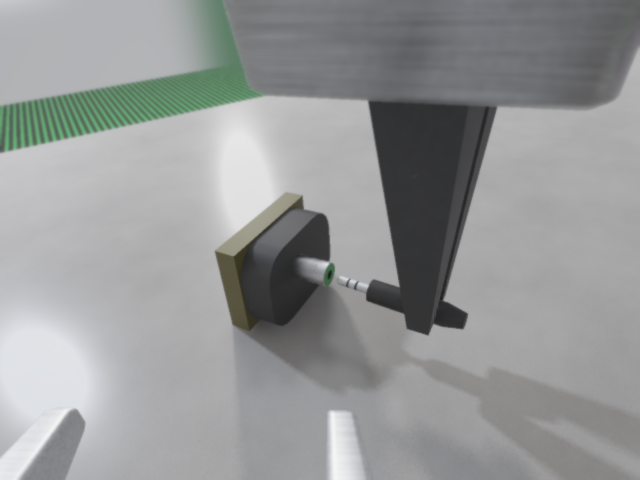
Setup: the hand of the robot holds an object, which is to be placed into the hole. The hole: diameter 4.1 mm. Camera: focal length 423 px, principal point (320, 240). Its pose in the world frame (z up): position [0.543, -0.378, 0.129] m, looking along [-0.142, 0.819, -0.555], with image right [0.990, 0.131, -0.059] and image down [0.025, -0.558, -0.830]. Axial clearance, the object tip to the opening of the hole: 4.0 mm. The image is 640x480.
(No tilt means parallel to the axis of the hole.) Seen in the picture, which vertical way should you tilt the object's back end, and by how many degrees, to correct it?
Up, 2°
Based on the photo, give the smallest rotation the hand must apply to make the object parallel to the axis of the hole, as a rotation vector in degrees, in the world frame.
[0, 1, 4]
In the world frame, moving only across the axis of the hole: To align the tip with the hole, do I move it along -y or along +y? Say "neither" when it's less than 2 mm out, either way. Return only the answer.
neither
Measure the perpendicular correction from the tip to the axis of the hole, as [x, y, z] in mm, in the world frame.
[0.0, -0.1, 1.4]
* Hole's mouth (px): (329, 274)
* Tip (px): (338, 279)
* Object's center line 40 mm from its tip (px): (438, 312)
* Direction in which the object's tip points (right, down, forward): [-0.85, -0.24, 0.47]
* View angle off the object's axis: 66 degrees
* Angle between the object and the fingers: 89 degrees
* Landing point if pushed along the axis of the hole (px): (329, 277)
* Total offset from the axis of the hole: 1 mm
